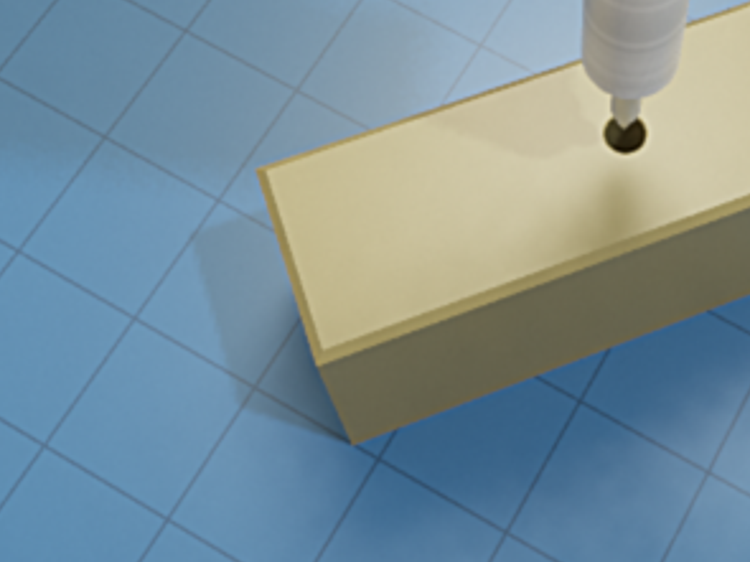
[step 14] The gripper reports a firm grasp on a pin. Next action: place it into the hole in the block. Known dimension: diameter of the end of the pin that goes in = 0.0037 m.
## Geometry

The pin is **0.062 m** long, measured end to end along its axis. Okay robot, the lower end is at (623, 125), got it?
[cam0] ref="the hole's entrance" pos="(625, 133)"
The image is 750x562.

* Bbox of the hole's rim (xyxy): [604, 114, 646, 153]
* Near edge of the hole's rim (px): (623, 152)
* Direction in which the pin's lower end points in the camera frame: [-0.05, 0.47, 0.88]
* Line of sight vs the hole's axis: 22.9 deg
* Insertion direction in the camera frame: [-0.05, 0.47, 0.88]
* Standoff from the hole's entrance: 0.69 cm
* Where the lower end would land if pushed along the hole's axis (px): (621, 147)
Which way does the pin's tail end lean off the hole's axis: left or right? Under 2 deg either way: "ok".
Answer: ok
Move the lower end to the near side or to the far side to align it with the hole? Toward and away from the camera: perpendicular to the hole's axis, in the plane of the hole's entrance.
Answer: Far side
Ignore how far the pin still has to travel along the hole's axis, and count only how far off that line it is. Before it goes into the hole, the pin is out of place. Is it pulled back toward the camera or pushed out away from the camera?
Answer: Pulled back
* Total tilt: 0.0 deg
